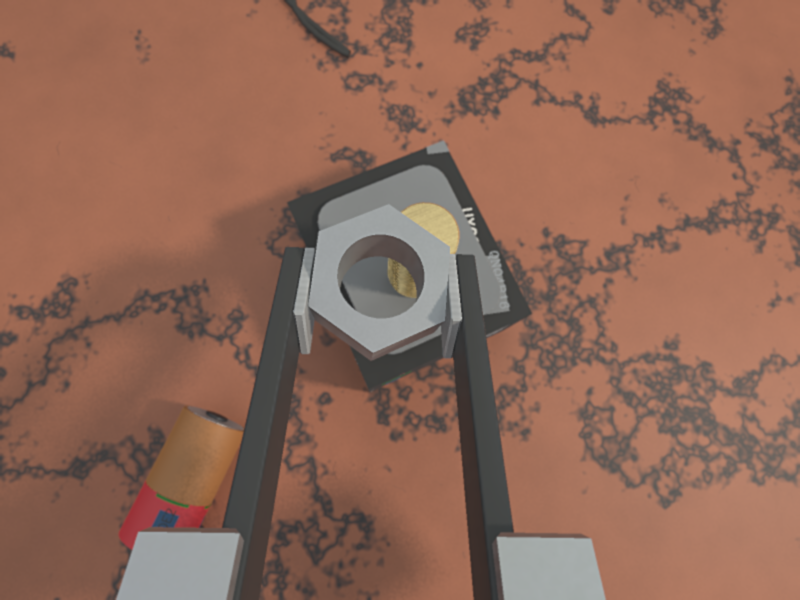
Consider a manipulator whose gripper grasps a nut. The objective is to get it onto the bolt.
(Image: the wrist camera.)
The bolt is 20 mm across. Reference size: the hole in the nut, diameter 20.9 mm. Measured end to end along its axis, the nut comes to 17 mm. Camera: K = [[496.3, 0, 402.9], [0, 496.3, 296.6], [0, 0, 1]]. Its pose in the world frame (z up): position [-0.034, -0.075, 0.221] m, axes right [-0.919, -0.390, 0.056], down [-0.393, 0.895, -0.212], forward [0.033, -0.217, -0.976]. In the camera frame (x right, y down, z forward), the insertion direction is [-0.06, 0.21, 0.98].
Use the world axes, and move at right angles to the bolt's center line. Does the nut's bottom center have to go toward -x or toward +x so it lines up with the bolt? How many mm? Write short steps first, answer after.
Move to the right ≈ 9.8 mm, along [-0.98, -0.21, 0.00]
Move further from the camera ≈ 19.8 mm, along [0.21, -0.98, 0.00]
x: 9.8 × -0.98 + 19.8 × 0.21 = -5.4 mm
Answer: -x, 5.4 mm

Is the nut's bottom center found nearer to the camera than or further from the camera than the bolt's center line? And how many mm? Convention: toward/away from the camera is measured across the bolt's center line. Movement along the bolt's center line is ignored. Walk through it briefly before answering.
Bottom at (378, 293), bolt at (426, 233)
Gap along the axis ≈ 0.9 mm
Pushed straight on, it lands at (378, 293)
Its miss has a component of 68.6 px nearer to the camera
Scale that way ≈ 3.46 px/mm
Offset = 68.6 / 3.46 = 19.8 mm
Answer: nearer, 19.8 mm

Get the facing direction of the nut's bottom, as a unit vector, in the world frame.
[0.02, 0.04, -1.00]

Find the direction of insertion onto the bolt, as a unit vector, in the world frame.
[0.00, 0.00, -1.00]

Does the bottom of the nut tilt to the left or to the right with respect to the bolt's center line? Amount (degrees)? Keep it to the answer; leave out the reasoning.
left, 2°

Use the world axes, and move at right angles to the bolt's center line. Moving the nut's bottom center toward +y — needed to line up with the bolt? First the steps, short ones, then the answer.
Move to the right ≈ 9.8 mm, along [-0.98, -0.21, 0.00]
Move further from the camera ≈ 19.8 mm, along [0.21, -0.98, 0.00]
y: 9.8 × -0.21 + 19.8 × -0.98 = -21.5 mm
Answer: no
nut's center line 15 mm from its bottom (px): (380, 277)
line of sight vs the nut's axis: 14°
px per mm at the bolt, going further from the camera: 3.4
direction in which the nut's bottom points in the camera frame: [-0.09, 0.24, 0.97]
